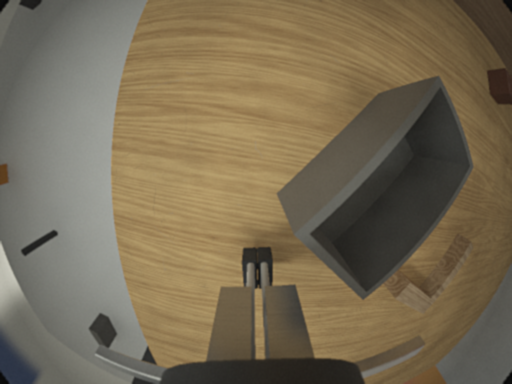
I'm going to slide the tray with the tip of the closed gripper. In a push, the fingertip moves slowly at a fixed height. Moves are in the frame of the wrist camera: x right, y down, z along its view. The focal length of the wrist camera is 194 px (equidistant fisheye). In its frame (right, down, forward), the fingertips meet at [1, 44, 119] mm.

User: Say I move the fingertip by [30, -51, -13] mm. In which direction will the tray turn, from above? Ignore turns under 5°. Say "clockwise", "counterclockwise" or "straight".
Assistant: clockwise
